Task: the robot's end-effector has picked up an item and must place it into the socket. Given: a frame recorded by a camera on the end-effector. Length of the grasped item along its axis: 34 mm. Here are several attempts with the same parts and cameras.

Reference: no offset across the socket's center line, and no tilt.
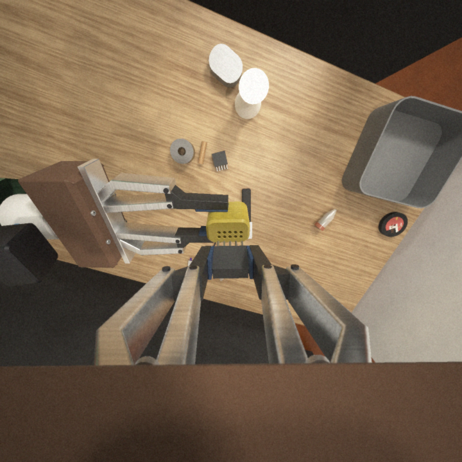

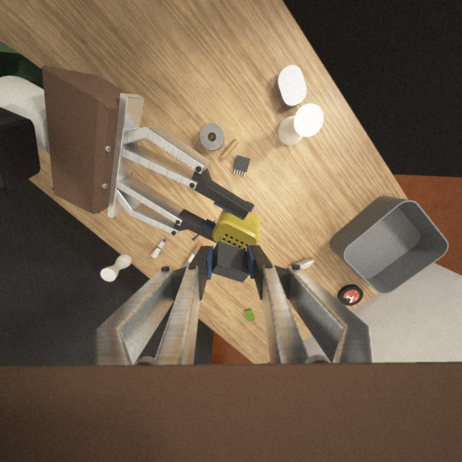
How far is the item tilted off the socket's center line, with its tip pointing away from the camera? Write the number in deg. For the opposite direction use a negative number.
-2
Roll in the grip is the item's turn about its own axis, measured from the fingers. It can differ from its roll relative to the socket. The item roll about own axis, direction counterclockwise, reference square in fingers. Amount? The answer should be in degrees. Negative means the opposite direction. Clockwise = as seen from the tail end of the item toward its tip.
-27
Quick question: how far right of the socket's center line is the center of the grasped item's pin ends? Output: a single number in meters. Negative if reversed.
-0.0041
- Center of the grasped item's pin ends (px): [230, 243]

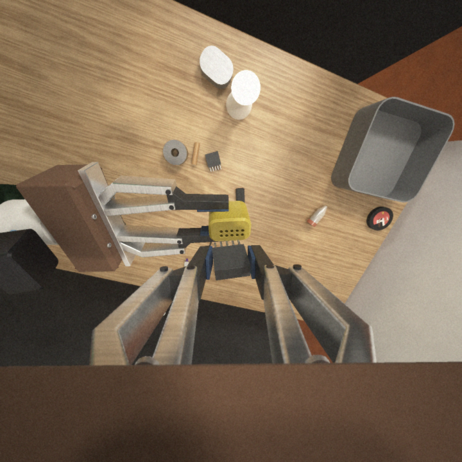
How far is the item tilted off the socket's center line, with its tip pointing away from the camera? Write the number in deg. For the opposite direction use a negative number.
0
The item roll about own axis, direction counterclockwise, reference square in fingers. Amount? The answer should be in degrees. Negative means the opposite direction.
1
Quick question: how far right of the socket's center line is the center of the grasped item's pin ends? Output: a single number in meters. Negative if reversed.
-0.0056
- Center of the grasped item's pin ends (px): [226, 244]

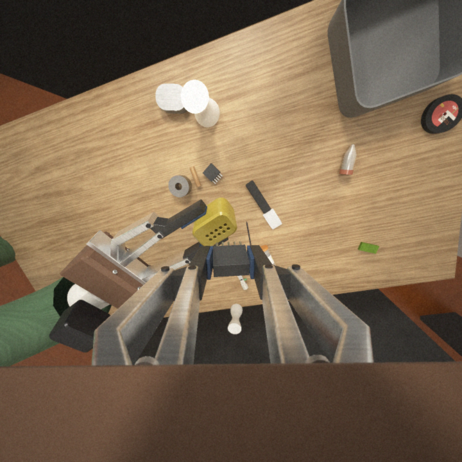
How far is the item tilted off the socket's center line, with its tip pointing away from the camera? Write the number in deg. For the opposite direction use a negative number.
3
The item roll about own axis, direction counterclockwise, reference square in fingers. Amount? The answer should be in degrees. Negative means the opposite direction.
0
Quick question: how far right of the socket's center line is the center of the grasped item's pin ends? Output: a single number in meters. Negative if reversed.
0.0091
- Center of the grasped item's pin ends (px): [228, 245]

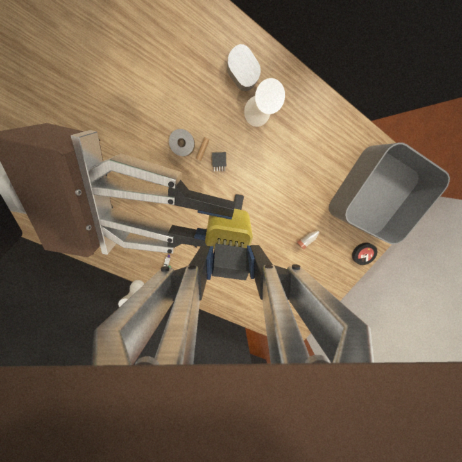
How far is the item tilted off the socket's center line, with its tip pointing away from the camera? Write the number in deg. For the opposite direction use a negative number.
0
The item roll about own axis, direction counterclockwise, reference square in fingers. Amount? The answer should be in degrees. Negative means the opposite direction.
-12
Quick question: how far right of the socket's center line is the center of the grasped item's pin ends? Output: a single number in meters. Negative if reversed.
0.0000
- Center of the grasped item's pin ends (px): [230, 243]

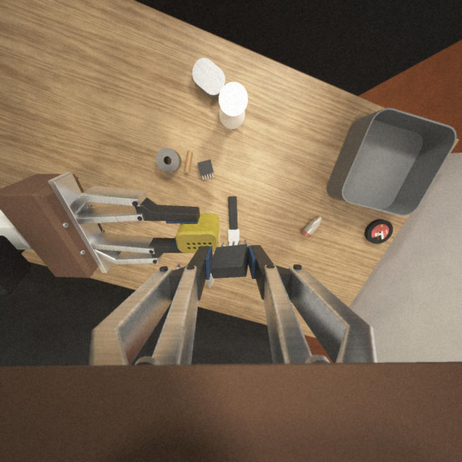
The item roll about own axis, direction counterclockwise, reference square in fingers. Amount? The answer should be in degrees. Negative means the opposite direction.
16
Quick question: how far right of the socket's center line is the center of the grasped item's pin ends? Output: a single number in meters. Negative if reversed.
0.0319
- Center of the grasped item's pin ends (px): [234, 244]

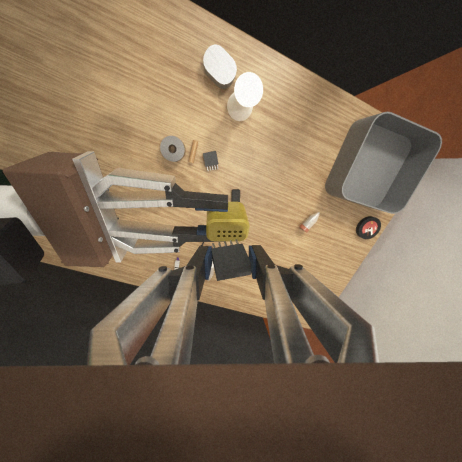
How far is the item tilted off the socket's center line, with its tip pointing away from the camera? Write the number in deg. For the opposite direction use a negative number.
-1
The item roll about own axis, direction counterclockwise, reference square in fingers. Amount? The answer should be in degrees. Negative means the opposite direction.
0
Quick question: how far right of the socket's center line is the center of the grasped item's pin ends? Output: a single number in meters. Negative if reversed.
-0.0051
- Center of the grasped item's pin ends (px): [224, 244]

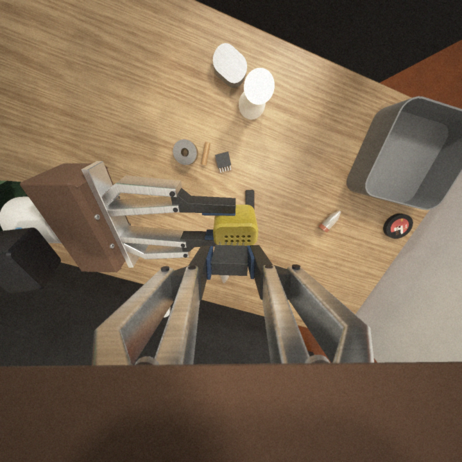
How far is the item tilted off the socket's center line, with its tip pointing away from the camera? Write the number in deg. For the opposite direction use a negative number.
10
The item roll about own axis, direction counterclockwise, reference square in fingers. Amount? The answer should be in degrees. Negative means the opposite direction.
0
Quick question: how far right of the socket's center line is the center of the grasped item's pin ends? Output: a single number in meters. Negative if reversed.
-0.0054
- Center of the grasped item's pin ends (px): [231, 245]
